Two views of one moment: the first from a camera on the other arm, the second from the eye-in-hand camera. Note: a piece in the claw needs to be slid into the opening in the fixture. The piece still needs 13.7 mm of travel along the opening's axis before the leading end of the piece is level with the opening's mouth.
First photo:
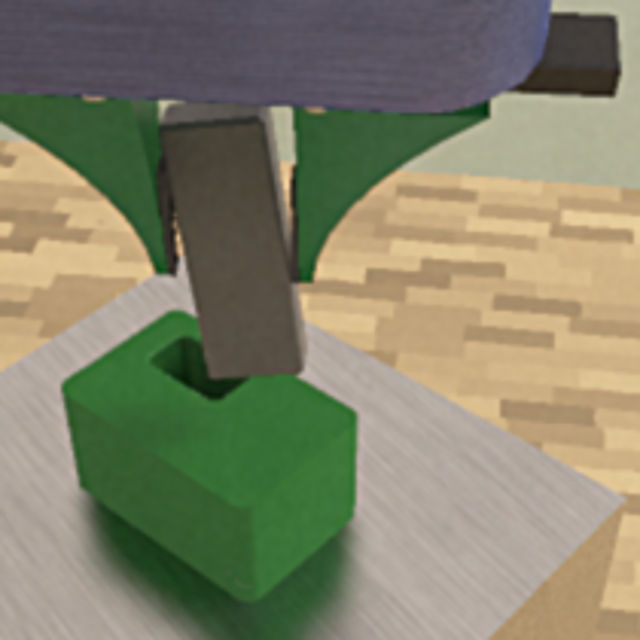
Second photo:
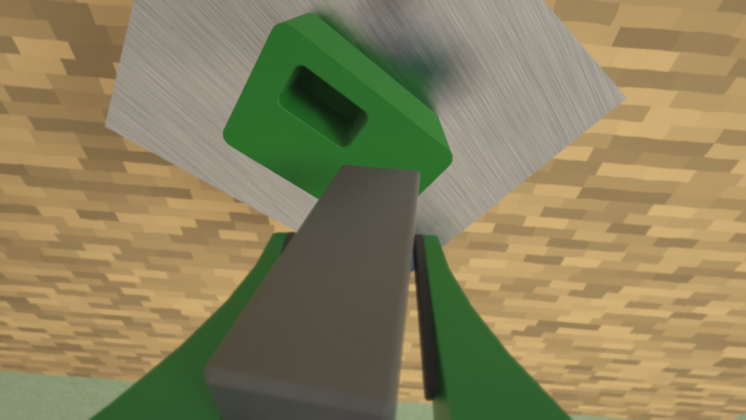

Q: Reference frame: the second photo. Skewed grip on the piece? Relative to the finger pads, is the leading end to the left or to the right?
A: right

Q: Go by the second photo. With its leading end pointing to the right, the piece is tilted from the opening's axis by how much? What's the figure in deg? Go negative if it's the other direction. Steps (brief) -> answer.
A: Leading end at x=379, y=184
50 mm back along its center line: x=314, y=369
If it were straight, that would be at x=369, y=396
The difference has a component of 61.4 px to the left
At about 8.27 px/mm, that's 61.4 / 8.27 = 7.4 mm
Its rear end leans asin(7.4 / 50) = 9° that way, so its leading end points to the right
Answer: 9

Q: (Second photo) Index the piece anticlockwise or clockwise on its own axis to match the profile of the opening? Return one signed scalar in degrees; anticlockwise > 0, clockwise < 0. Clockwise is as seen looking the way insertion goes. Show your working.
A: Across its leading end, its midline runs from x=345, y=181 to x=414, y=187
Matched to the opening, that would run from x=351, y=162 to x=406, y=205
So it's rolled about 37° anticlockwise
Answer: -37

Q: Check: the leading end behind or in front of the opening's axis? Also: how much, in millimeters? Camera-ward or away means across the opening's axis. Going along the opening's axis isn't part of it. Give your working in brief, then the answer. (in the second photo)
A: The second photo: leading end at x=379, y=184, opening at x=323, y=109
The first photo: leading end at x=259, y=364, opening at x=198, y=366
Let g be the gap along the axis, d the offset away from the second photo's camera, and s the offset to the right in the second photo
s ≈ 18.5 mm
In the second photo it looks 8.8 mm out along the axis: 0.36 g + 0.89 d - 0.27 s = 8.8
In the first photo it looks -0.6 mm out along the axis: 0.76 g - 0.59 d - 0.28 s = -0.6
Solving: g = 13.7 mm, d = 9.9 mm
Answer: behind, 9.9 mm

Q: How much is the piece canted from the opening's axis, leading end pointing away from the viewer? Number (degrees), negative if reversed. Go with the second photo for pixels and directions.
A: 3
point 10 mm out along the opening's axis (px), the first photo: x=195, y=331
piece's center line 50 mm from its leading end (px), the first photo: x=218, y=138
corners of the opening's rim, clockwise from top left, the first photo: x=144, y=359, x=183, y=332, x=254, y=374, x=214, y=403
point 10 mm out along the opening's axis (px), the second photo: x=316, y=123
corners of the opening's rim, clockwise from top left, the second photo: x=298, y=62, x=370, y=116, x=344, y=150, x=275, y=102
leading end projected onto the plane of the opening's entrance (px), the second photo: x=380, y=159
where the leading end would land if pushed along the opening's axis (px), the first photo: x=261, y=414

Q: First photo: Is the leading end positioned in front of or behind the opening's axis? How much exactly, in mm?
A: in front, 16.5 mm

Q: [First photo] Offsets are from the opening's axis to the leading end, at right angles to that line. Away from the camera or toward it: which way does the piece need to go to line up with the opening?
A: away
